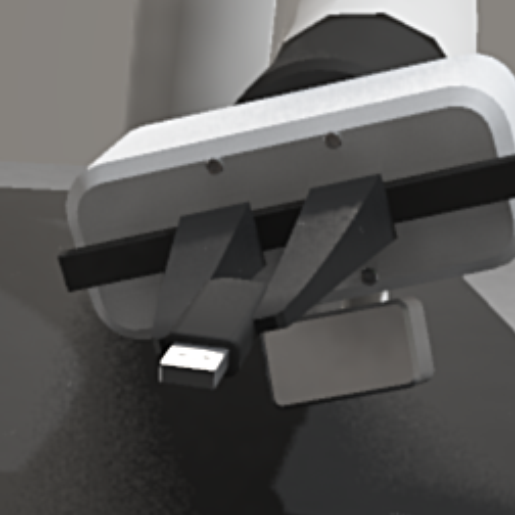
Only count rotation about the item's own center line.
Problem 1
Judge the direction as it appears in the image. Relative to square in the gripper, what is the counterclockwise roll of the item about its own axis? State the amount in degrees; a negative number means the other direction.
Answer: -19
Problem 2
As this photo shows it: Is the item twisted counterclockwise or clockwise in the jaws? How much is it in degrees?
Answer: Clockwise, 19 deg
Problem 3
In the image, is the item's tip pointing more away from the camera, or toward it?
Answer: Toward
